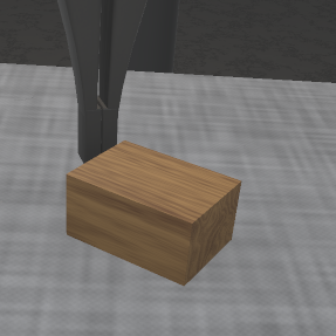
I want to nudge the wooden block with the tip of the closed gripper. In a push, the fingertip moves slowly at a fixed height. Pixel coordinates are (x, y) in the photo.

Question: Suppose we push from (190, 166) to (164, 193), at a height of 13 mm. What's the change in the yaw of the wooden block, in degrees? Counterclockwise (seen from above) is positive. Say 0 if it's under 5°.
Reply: 0
